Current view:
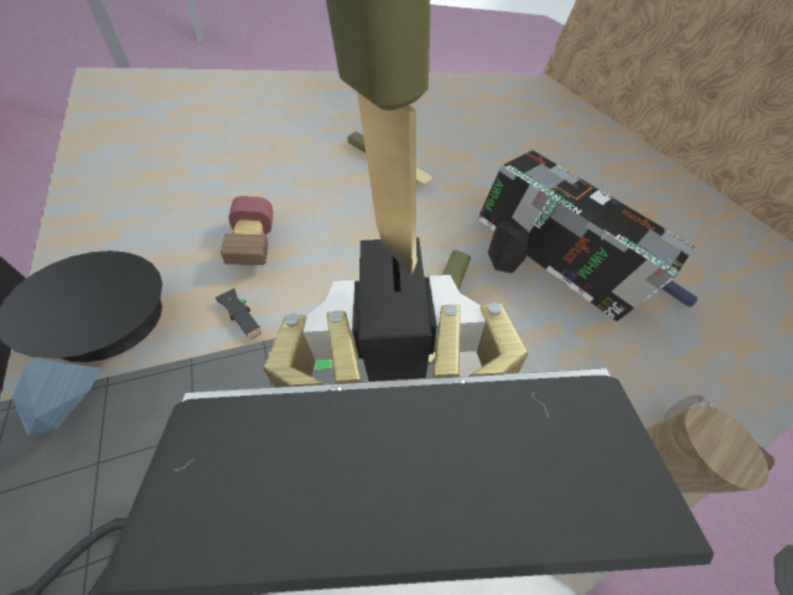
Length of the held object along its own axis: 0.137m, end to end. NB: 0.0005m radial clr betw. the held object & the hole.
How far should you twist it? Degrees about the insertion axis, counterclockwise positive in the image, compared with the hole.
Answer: -30.4
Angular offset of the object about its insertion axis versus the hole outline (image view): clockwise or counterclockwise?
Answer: counterclockwise
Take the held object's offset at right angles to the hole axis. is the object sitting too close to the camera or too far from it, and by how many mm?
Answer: too close to the camera, 2.6 mm
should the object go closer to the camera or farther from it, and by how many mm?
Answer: farther from the camera, 2.6 mm
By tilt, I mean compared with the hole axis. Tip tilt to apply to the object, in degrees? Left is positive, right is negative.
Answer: +1.8°
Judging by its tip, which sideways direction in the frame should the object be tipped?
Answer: Left
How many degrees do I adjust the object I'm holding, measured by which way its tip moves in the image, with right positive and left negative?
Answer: -1.8°
